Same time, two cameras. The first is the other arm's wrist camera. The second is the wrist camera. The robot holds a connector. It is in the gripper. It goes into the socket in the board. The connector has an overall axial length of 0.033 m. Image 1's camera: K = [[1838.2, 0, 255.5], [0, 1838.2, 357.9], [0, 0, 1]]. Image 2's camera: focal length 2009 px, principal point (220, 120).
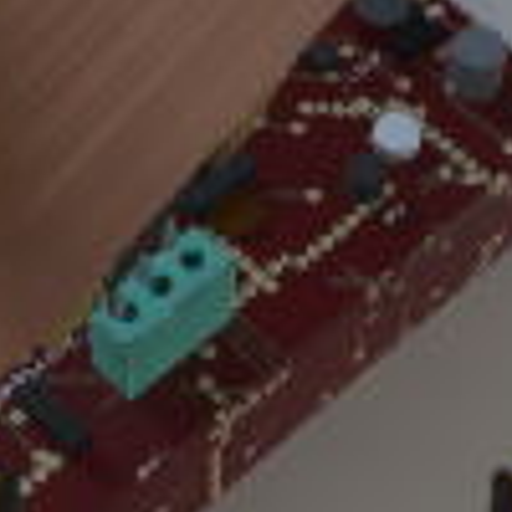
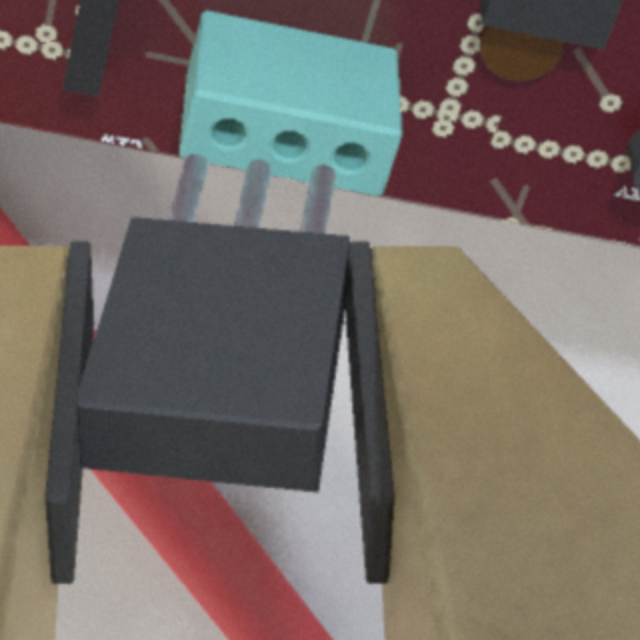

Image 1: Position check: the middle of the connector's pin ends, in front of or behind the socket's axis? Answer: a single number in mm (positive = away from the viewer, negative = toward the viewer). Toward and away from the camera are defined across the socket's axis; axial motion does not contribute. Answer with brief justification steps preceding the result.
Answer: Image 1: leading end at (143, 276), socket at (161, 284)
Image 2: leading end at (259, 169), socket at (289, 146)
Let g be the gap along the axis, d the offset away from image 1's camera, and s the offset to the right in image 1
s ≈ -2.0 mm
In image 1 it looks 1.0 mm out along the axis: 0.52 g + 0.85 d + 0.01 s = 1.0
In image 2 it looks 1.9 mm out along the axis: 0.58 g - 0.51 d + 0.64 s = 1.9
Solving: g = 4.3 mm, d = -1.4 mm
Answer: -1.4
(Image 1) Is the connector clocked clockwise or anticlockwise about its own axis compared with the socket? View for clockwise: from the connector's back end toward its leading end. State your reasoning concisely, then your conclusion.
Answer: Across its leading end, its midline runs from (112, 317) to (174, 237)
Matched to the socket, that would run from (103, 310) to (182, 243)
So it's rolled about 12° anticlockwise
Answer: anticlockwise
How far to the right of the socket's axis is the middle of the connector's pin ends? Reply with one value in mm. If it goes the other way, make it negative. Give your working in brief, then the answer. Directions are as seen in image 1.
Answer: Leading end at (143, 276), socket at (161, 284)
Gap along the axis ≈ 4.2 mm
Pushed straight in, it lands at (144, 296)
Its miss has a component of 17.6 px to the left
Scale that way ≈ 8.76 px/mm
Offset = 17.6 / 8.76 = 2.0 mm
Answer: -2.0
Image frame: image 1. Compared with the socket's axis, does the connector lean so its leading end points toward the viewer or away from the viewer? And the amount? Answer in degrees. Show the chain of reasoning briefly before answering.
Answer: If it were straight, the connector would be seen about 32° from end-on
It's seen about 28° from end-on
Its back end leans 32 - 28 = 4° toward the viewer, so its leading end points away from the viewer
Answer: away, 4°
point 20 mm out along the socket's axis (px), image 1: (156, 185)
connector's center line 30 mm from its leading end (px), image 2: (202, 423)
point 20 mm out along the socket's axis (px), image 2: (286, 304)
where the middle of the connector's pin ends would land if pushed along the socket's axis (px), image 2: (260, 139)
